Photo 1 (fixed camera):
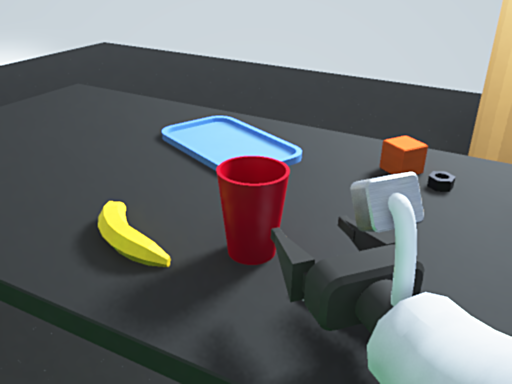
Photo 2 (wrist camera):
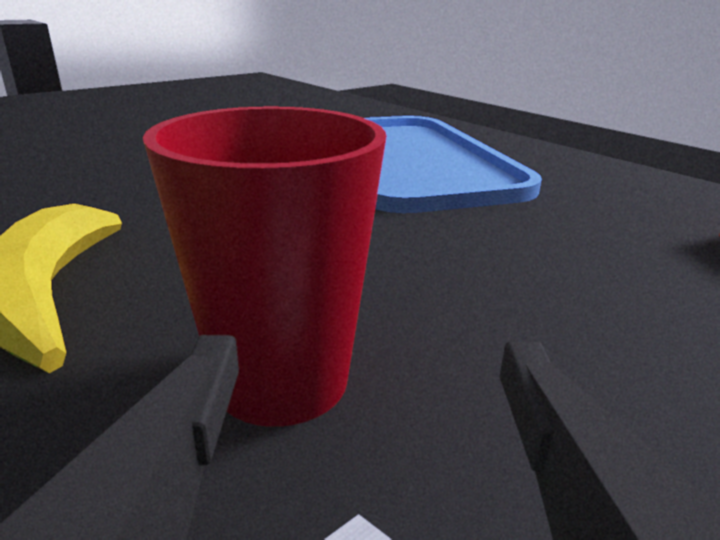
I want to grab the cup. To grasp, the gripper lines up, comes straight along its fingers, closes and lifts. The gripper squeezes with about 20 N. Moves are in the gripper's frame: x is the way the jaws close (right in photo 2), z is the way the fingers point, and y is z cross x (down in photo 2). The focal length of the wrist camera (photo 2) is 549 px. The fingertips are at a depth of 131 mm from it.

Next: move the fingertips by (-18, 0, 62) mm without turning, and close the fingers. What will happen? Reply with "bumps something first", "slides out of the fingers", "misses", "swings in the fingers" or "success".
bumps something first

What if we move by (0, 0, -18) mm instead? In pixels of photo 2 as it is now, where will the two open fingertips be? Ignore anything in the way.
(220, 408) and (521, 413)

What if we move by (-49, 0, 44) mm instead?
(107, 263) and (311, 268)

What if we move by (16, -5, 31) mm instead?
(315, 274) and (537, 279)
